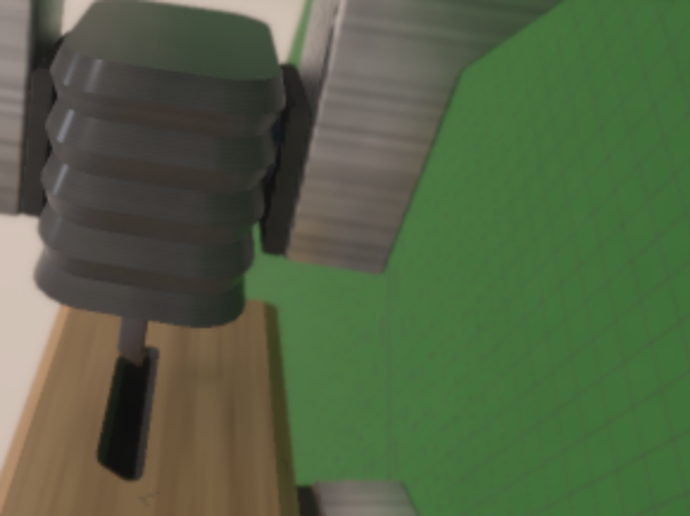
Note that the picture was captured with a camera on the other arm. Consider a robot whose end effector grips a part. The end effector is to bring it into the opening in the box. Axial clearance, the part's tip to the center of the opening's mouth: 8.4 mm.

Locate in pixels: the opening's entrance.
(129, 405)

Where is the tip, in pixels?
(137, 311)

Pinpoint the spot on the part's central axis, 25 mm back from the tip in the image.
(170, 81)

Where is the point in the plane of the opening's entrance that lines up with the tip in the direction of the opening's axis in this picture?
(137, 379)

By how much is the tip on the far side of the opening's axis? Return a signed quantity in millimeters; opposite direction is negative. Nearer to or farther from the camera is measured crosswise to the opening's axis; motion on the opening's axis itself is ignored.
4.0

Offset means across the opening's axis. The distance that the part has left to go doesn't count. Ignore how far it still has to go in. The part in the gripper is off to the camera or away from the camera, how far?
Away from the camera, 4.0 mm.

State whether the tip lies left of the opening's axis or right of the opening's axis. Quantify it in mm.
Right, 0.8 mm

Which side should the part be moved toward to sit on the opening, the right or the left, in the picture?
left

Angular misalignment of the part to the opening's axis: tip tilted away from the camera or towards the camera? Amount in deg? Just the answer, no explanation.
Away, 1°

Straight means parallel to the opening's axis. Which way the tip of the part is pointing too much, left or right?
It points too much to the left.

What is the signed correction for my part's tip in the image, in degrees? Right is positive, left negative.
7°

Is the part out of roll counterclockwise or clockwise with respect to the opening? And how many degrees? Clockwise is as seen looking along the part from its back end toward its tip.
0°

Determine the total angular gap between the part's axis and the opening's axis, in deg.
7°
